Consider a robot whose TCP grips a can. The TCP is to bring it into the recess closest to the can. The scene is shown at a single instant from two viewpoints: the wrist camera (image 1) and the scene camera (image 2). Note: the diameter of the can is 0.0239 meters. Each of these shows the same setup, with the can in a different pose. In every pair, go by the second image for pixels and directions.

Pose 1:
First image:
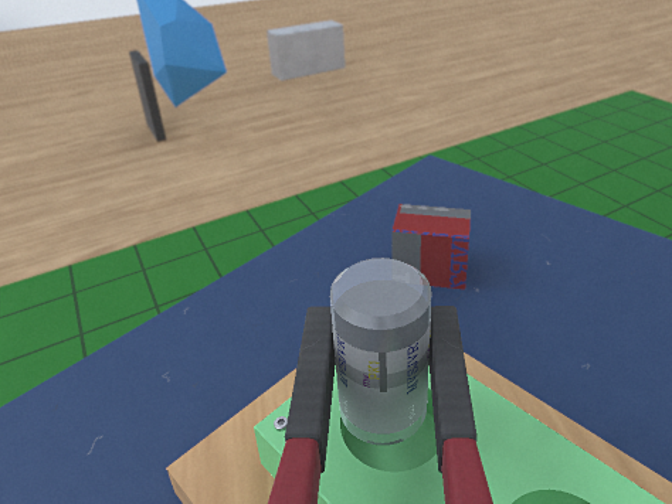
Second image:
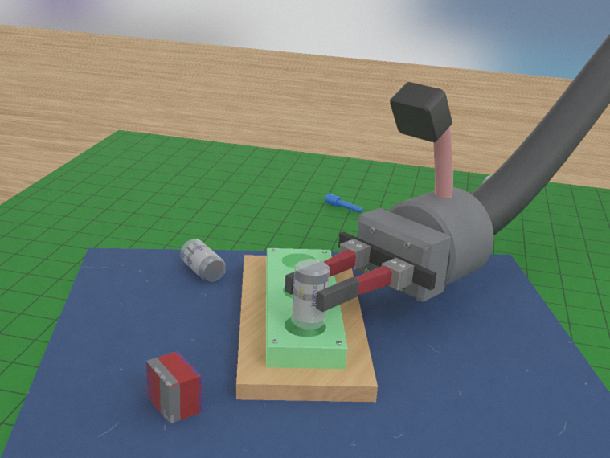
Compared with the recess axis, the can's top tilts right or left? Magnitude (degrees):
0.8° right
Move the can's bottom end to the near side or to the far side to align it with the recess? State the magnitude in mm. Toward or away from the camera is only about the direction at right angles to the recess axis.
2.2 mm to the far side
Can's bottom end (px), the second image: [307, 322]
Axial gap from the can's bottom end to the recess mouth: 4.1 mm

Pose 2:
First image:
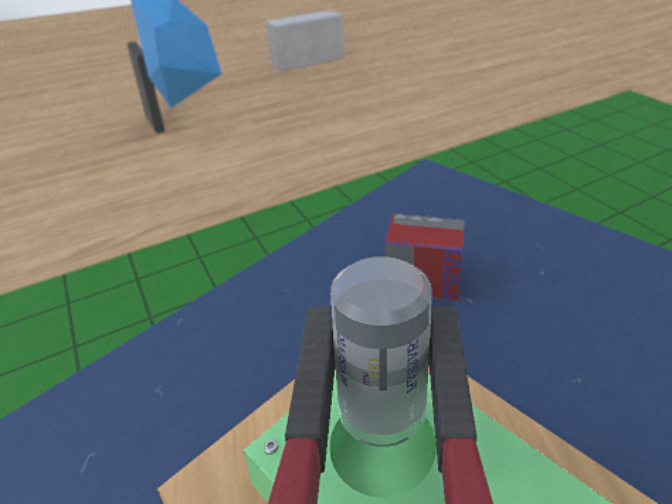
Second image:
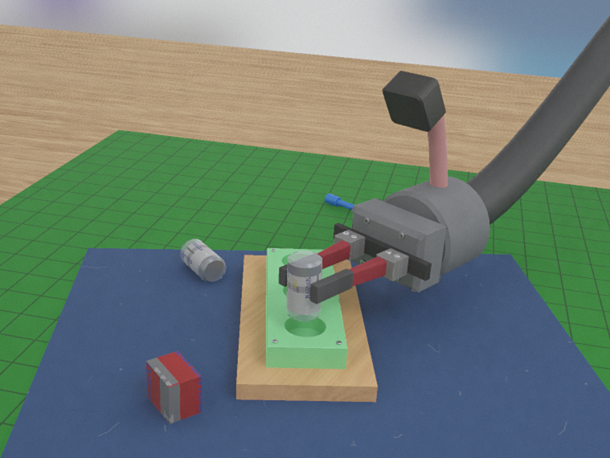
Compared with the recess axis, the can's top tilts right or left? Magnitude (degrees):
1.7° left
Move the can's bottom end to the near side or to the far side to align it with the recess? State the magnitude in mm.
1.7 mm to the far side
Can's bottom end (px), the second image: [303, 314]
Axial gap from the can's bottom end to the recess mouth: 10.4 mm

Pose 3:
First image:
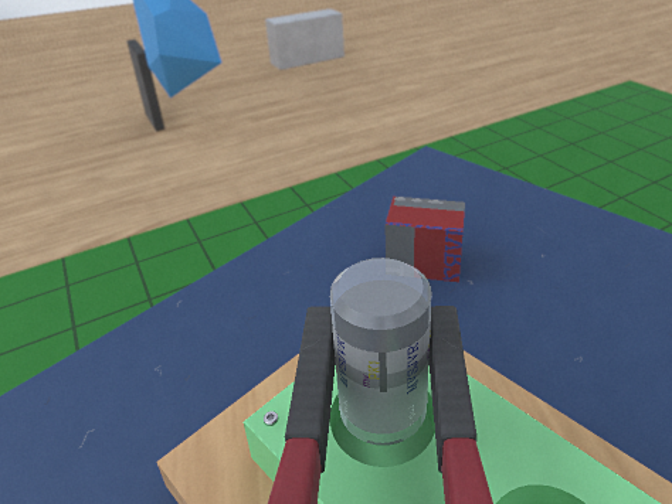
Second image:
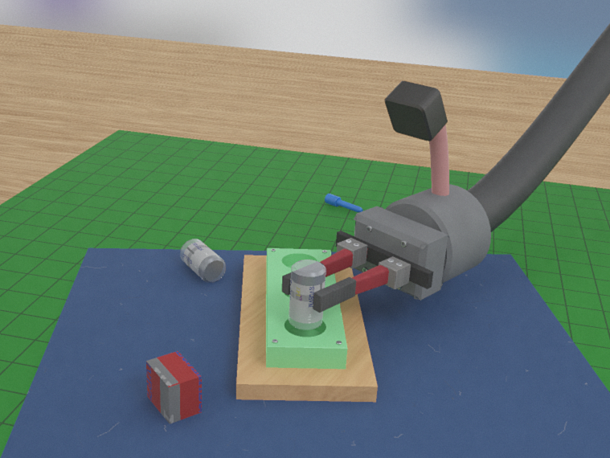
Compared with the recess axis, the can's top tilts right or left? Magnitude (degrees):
0.0°
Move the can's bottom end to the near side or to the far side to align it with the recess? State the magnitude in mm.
0.0 mm
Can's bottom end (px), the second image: [305, 322]
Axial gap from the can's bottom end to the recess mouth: 2.4 mm
